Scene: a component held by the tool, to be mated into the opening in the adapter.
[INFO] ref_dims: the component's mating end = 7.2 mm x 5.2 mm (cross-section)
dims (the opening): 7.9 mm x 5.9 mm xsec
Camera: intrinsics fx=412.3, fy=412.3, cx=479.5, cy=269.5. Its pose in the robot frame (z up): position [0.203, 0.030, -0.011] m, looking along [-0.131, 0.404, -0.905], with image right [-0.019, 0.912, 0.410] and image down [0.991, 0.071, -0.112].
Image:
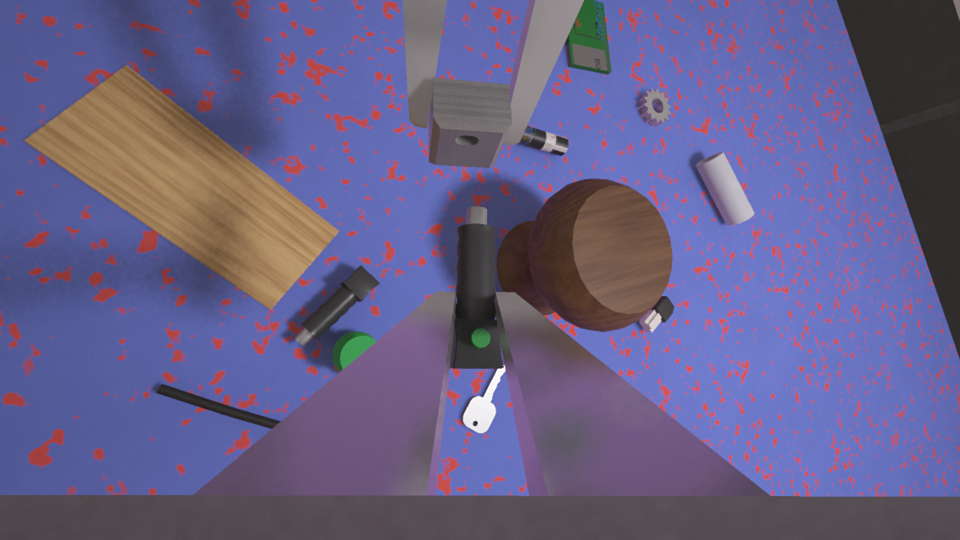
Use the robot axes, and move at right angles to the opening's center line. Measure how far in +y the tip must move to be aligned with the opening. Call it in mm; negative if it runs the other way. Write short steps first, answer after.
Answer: Move right ≈ -2.6 mm, along [-0.05, 0.91, 0.40]
Move away from the camera ≈ -11.3 mm, along [0.11, 0.41, -0.91]
y: -2.6 × 0.91 + -11.3 × 0.41 = -7.0 mm
Answer: -7.0
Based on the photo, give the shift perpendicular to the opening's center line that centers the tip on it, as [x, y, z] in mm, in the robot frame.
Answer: [-1.2, -6.9, 9.2]
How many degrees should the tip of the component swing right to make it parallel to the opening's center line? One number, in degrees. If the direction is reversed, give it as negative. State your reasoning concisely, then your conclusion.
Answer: Tip at [476, 209]
50 mm back along its center line: [474, 356]
If it were straight, that would be at [481, 356]
The difference has a component of 6.6 px left
At about 3.15 px/mm, that's 6.6 / 3.15 = 2.1 mm
Its rear end leans asin(2.1 / 50) = 2° that way, so its tip points right
Answer: -2
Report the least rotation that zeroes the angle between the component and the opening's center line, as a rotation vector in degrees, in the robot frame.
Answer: [0, -1, 2]
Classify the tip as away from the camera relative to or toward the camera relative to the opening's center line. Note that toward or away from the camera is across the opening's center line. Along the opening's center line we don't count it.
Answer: away
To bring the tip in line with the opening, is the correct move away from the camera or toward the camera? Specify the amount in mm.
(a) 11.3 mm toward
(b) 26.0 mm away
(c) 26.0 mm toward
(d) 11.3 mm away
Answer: a
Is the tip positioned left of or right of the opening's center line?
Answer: right
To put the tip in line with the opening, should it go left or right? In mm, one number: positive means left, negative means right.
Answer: 2.6
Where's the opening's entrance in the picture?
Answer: [467, 140]
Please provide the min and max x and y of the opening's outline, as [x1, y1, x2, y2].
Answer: [455, 135, 478, 145]
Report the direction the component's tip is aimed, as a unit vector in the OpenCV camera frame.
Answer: [0.01, -0.97, 0.25]
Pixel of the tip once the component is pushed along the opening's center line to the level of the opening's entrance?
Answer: [475, 157]
